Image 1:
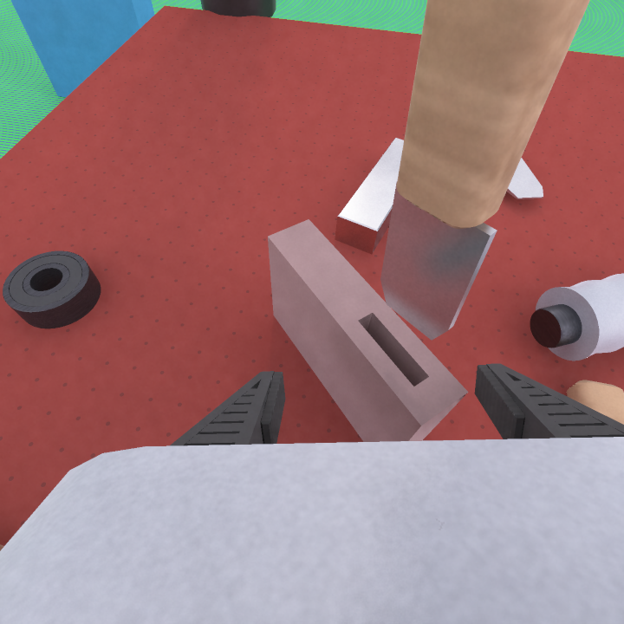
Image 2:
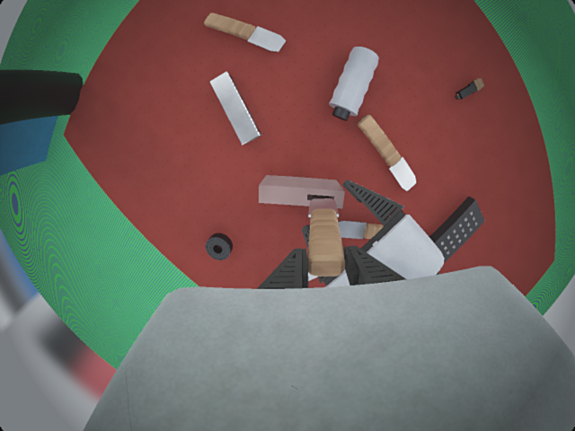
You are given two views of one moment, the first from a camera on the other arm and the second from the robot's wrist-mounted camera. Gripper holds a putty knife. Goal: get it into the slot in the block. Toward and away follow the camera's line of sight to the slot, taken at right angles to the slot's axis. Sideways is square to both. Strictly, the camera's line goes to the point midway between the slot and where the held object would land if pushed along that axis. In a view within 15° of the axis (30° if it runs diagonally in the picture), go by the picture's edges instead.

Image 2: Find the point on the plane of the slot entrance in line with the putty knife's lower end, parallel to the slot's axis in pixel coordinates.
(321, 195)
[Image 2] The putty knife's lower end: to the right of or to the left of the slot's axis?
right
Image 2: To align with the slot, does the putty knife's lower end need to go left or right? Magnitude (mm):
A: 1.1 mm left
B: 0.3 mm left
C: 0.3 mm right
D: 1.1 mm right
A
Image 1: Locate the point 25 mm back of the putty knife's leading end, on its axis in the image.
(429, 250)
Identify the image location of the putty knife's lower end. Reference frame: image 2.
(322, 199)
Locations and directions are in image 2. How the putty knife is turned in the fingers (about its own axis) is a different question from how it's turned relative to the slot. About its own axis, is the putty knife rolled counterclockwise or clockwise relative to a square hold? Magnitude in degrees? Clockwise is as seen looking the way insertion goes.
0°
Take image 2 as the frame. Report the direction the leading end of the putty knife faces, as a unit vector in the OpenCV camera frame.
[0.13, -0.39, 0.91]
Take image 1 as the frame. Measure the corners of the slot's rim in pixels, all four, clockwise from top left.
(357, 320), (372, 312), (429, 376), (414, 386)
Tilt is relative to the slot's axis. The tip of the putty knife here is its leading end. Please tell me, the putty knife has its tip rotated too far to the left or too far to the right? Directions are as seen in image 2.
Too far to the right.
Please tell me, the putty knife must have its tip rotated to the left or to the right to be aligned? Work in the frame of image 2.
To the left.
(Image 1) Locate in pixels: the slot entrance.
(392, 347)
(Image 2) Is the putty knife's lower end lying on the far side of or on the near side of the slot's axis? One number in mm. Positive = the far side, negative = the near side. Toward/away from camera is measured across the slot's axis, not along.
-2.4
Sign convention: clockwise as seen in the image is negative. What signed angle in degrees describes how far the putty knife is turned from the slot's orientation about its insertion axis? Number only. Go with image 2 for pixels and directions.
7
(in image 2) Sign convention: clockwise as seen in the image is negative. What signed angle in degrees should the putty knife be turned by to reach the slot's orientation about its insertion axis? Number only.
-7
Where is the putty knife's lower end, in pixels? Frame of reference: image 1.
(409, 320)
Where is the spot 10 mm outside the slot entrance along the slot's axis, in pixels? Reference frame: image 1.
(400, 328)
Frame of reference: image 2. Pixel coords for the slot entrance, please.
(320, 198)
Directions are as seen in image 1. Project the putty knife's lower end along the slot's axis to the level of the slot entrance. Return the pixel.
(399, 343)
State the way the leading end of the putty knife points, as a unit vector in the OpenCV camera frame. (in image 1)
[0.03, 0.60, 0.80]
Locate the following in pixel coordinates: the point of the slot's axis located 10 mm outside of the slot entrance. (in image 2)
(321, 201)
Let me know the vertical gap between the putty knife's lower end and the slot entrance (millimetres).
11.7
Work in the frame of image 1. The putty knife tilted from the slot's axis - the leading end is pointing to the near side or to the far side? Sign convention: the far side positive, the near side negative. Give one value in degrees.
0
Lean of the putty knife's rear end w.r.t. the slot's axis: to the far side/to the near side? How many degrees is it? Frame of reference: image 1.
0°
